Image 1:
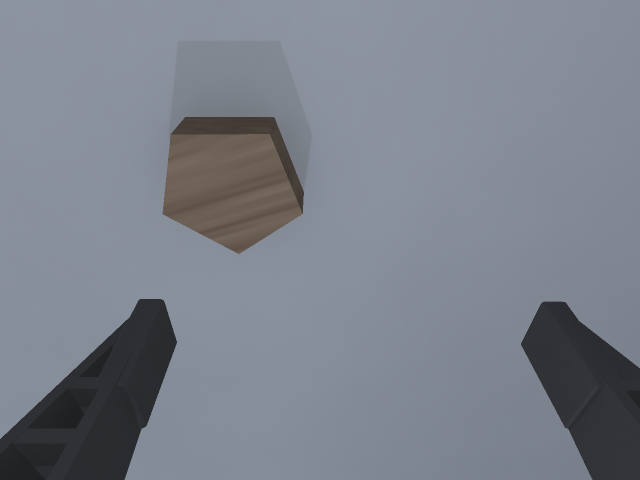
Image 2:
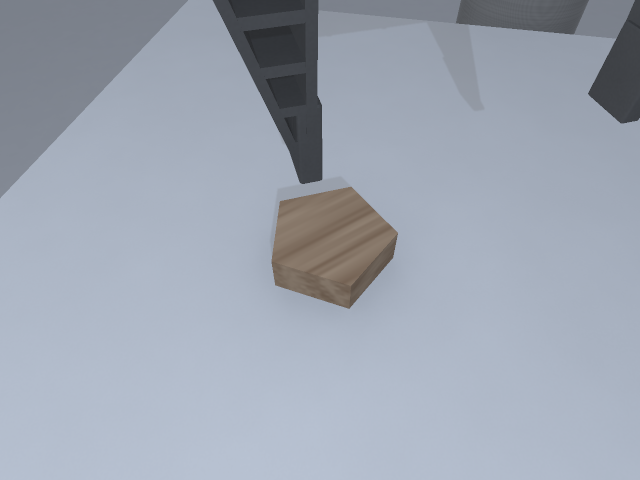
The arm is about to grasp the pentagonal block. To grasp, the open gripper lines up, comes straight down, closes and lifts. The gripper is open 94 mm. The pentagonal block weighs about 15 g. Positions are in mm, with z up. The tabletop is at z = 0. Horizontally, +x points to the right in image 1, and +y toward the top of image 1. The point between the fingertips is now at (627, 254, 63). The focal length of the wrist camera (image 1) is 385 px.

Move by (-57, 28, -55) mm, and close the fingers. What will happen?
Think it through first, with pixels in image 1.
Open fingertips: (31, 138) and (314, 141)
Their height above the table: 7 mm
Way in: clear.
The fingers overlap it by 8 mm from their tips.
Width at the pads: 36 mm
Once gripped, the pads press on it about 20° from head-on.
Weight: about 15 g
Center of mass: (233, 183), 17 mm horizontally from the middle of where it's gripped
The pads can hold that.
Answer: It's held firmly, and lifts cleanly.

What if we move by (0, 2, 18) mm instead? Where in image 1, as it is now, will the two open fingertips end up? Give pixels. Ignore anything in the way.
(144, 374) and (568, 376)

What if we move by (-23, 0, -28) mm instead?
(127, 254) and (420, 257)

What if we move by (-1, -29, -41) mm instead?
(218, 292) and (458, 294)
